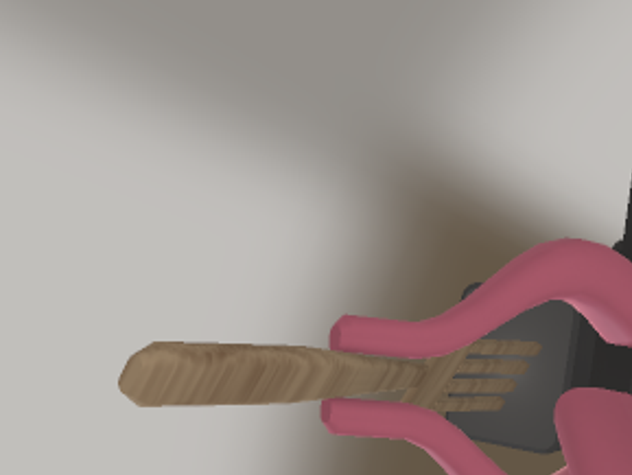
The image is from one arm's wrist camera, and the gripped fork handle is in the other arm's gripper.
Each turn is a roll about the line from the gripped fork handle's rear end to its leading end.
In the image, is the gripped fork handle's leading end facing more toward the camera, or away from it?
Toward

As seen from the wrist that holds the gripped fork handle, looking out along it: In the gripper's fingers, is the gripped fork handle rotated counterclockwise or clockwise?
Counterclockwise
